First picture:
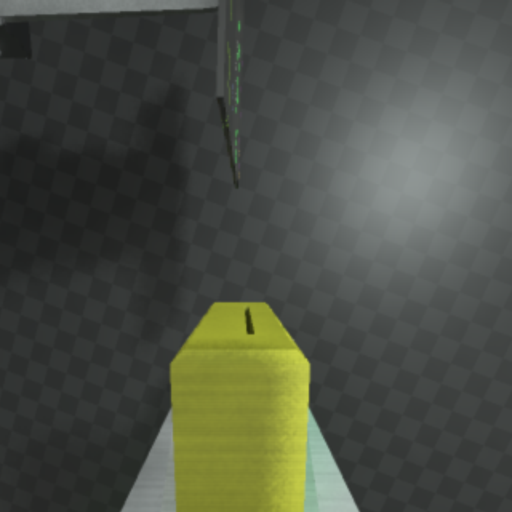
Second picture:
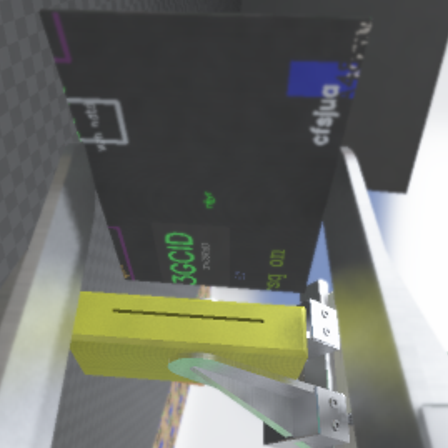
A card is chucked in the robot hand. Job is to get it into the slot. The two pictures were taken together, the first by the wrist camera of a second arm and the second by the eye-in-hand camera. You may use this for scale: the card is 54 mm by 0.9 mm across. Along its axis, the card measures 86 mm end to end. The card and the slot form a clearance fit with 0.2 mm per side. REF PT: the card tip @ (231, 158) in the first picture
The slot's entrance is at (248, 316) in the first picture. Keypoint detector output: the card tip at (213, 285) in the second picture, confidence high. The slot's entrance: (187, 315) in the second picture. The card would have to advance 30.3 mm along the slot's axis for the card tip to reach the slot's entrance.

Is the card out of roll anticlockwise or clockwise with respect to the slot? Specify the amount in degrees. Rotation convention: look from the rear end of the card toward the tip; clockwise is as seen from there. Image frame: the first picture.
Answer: Clockwise, 2°
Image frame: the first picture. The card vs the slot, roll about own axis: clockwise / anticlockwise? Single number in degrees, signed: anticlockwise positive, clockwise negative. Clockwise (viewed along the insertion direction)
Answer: -2
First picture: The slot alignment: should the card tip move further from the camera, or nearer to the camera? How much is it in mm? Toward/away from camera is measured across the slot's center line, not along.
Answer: Further, 8.9 mm
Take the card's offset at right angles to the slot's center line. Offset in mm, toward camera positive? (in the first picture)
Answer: 8.9 mm
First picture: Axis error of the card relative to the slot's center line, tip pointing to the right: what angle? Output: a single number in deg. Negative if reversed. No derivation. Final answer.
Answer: -2
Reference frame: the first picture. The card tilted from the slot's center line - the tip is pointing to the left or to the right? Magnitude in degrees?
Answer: Left, 2°
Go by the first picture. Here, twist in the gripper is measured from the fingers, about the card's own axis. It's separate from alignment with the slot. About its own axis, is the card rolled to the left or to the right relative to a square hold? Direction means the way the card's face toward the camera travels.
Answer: Left
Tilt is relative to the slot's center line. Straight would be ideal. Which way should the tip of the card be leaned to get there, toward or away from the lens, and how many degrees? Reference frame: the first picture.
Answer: Away from the lens, 3°
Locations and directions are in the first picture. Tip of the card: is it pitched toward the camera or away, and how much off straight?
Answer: Toward, 3°
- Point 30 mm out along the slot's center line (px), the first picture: (248, 169)
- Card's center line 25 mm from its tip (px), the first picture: (235, 3)
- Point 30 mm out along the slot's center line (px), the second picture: (185, 273)
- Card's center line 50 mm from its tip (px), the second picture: (207, 169)
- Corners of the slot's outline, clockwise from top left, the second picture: (114, 309), (261, 319), (261, 322), (114, 312)
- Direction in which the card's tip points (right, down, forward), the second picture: [0.02, 0.66, 0.75]
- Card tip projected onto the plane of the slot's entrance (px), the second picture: (211, 326)
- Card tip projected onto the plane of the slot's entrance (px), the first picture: (231, 321)
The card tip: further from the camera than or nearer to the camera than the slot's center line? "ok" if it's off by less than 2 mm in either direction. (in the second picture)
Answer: Nearer
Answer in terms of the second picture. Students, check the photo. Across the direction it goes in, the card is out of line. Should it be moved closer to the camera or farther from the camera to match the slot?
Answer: Farther
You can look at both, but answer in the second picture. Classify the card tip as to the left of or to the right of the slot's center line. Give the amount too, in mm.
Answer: Right, 8.5 mm
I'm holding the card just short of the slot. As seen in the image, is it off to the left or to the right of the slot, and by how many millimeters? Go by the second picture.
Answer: To the right, 8.5 mm
